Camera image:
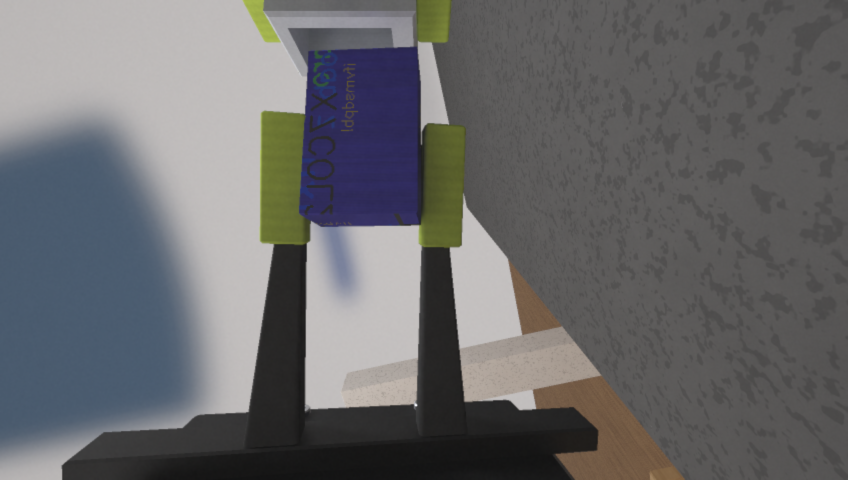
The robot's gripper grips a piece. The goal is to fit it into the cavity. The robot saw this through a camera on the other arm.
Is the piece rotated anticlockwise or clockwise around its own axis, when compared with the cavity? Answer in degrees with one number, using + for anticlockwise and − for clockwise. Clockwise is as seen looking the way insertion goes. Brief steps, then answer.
Across its leading end, its midline runs from [318, 68] to [419, 64]
Matched to the cavity, that would run from [317, 66] to [419, 66]
So it's rolled about 3° anticlockwise
Answer: 3

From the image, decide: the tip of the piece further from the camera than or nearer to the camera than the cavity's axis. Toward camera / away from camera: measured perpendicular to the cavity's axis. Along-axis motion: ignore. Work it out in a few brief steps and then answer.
Leading end at [368, 66], cavity at [346, 48]
Gap along the axis ≈ 14.4 mm
Pushed straight in, it lands at [370, 10]
Its miss has a component of 41.6 px nearer to the camera
Scale that way ≈ 2.93 px/mm
Offset = 41.6 / 2.93 = 14.2 mm
Answer: Nearer

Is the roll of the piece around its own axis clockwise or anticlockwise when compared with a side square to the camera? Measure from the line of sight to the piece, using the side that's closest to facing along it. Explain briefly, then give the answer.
Across its leading end, its midline runs from [318, 68] to [419, 64]
Square to the camera, that would run from [315, 60] to [418, 72]
So it's rolled about 13° anticlockwise
Answer: Anticlockwise

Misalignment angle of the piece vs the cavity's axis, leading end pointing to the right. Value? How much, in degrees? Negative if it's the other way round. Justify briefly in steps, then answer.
Leading end at [368, 66]
30 mm back along its center line: [365, 193]
If it were straight, that would be at [365, 193]
The difference has a component of 0.1 px to the left
At about 4.74 px/mm, that's 0.1 / 4.74 = 0.0 mm
Its back end leans asin(0.0 / 30) = 0° that way
Answer: 0

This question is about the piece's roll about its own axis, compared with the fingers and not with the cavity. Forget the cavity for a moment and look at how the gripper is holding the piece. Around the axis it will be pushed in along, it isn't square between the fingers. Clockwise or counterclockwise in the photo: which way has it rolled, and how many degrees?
counterclockwise, 11 degrees

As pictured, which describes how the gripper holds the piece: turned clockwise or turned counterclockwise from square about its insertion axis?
It's held turned counterclockwise from square.
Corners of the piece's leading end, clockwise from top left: [308, 49], [417, 45], [420, 81], [327, 84]
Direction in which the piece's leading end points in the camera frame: [0.00, -0.99, 0.17]
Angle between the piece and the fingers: 13°
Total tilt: 1°
